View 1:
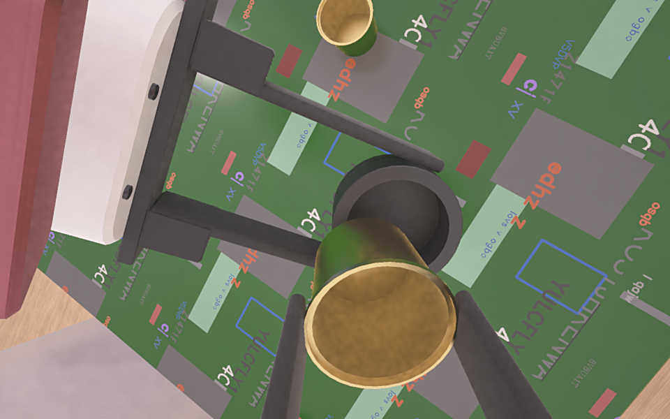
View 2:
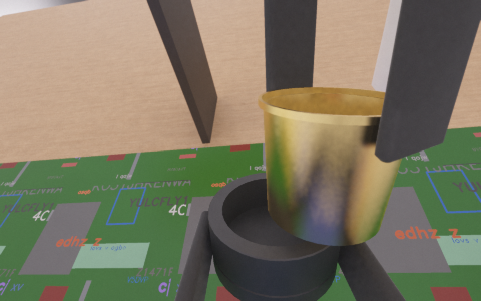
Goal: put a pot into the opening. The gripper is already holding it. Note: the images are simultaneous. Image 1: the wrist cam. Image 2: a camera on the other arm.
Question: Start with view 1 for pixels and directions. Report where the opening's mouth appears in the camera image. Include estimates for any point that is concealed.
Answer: [397, 230]

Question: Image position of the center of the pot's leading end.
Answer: [364, 262]

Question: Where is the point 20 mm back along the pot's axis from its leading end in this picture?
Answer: [372, 292]

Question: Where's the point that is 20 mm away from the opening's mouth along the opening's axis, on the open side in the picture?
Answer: [406, 252]

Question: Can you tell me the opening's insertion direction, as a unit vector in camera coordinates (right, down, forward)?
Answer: [0.01, -0.32, 0.95]

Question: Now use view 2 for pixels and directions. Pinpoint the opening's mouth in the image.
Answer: [274, 206]

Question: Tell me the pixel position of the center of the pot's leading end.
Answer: [321, 208]

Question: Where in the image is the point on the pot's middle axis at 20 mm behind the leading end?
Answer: [327, 156]

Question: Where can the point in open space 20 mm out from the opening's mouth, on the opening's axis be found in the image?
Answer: [274, 160]

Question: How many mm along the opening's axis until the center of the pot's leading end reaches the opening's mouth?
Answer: 4.0 mm

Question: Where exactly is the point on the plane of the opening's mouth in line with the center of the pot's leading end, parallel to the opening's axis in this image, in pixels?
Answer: [320, 217]

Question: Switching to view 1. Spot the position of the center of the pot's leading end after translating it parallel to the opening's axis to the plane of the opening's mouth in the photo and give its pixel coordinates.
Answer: [363, 257]

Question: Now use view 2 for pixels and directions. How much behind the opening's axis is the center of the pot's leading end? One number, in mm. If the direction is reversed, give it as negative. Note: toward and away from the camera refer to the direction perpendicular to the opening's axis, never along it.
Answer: -3.6

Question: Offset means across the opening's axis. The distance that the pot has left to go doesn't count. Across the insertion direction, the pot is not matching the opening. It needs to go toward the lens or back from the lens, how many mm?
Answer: Back from the lens, 3.6 mm.

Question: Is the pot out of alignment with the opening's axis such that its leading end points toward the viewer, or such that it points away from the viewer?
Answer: toward

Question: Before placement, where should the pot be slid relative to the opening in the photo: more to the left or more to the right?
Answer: It should be slid more to the left.

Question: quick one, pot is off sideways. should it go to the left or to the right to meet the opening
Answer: to the left

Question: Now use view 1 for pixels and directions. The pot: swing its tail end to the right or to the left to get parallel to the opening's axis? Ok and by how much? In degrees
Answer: 3° left
